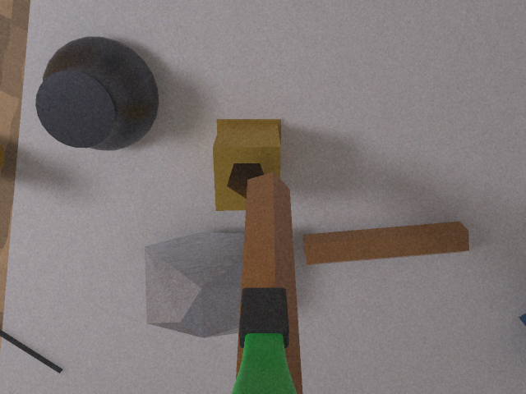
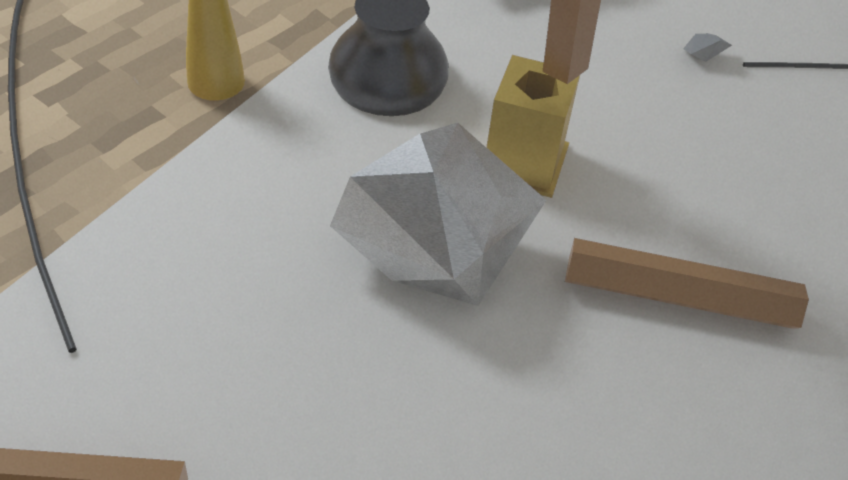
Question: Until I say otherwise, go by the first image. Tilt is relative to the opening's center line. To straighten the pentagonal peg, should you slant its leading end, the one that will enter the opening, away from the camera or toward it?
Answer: away
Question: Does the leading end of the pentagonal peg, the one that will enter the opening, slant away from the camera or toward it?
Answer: toward
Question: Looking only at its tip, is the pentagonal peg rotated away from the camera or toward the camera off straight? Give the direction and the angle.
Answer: Toward the camera, 16°
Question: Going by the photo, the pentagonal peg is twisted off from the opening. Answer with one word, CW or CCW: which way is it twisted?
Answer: CCW
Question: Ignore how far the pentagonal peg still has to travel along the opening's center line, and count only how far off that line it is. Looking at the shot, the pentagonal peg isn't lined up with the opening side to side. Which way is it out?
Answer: Right
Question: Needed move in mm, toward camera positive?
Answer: -0.9 mm
